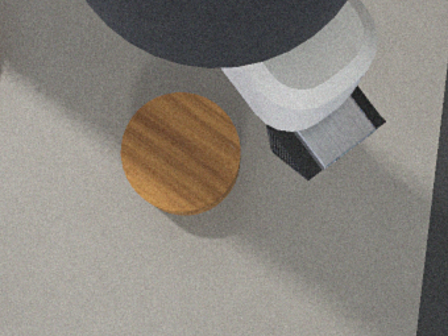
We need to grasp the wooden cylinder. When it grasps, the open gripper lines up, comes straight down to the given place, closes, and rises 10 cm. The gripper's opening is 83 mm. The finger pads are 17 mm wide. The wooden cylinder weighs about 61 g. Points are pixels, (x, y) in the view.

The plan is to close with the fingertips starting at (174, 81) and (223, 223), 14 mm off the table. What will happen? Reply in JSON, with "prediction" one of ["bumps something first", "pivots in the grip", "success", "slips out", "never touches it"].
{"prediction": "success"}
